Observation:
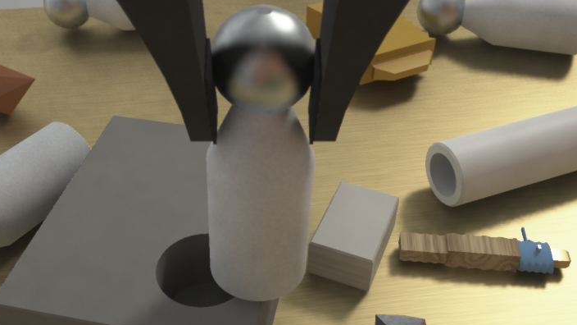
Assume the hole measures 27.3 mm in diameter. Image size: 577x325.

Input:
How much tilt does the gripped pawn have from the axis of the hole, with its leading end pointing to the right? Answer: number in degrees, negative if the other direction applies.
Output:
-1
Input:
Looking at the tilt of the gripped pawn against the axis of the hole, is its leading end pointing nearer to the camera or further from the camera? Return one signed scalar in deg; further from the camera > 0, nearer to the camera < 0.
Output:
-1
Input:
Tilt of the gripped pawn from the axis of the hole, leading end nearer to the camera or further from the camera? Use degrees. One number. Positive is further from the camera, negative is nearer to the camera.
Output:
-1
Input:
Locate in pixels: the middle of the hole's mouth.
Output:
(204, 268)
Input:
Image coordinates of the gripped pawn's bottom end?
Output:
(258, 264)
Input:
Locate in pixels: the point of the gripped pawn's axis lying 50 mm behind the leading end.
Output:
(261, 120)
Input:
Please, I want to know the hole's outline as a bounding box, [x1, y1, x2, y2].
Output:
[155, 233, 251, 307]
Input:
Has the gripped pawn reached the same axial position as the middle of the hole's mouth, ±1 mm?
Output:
Yes
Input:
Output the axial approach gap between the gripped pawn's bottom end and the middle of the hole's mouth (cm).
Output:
0.1 cm
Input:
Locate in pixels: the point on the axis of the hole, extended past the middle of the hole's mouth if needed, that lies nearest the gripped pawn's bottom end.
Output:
(204, 267)
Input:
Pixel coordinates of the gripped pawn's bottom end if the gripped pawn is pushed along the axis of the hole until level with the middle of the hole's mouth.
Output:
(258, 266)
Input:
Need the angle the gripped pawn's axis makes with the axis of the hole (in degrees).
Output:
2°
